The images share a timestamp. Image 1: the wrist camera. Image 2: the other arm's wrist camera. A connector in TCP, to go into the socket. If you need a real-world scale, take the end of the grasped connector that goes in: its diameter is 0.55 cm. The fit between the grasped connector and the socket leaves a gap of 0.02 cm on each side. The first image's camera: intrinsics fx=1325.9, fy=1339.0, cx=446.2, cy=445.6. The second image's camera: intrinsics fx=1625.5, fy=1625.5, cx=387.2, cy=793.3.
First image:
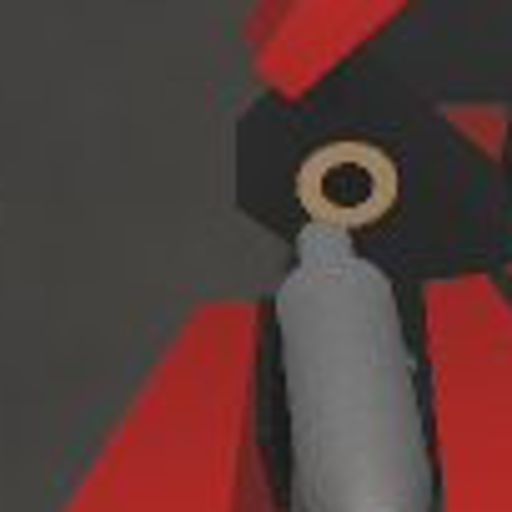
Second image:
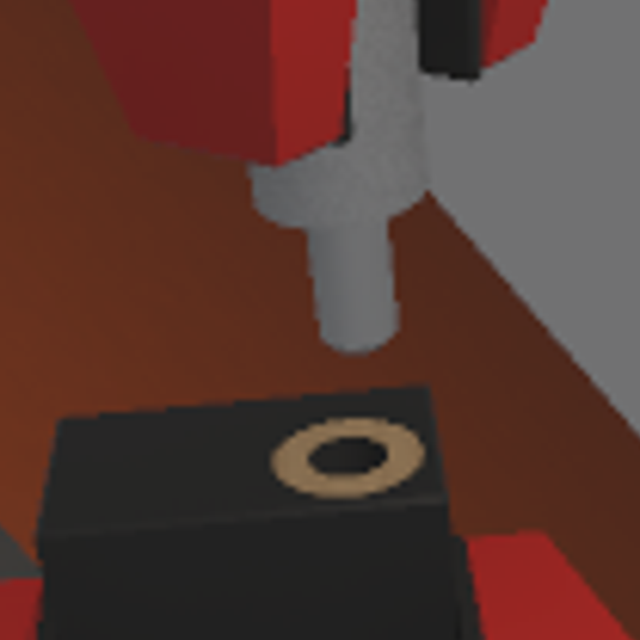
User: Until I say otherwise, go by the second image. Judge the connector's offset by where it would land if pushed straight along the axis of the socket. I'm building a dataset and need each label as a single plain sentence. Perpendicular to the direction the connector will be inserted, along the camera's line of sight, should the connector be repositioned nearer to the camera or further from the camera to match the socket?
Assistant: It should be repositioned nearer to the camera.

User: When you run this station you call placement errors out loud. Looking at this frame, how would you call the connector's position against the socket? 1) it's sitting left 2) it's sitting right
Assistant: 2

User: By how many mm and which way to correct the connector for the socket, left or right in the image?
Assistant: 1.6 mm left
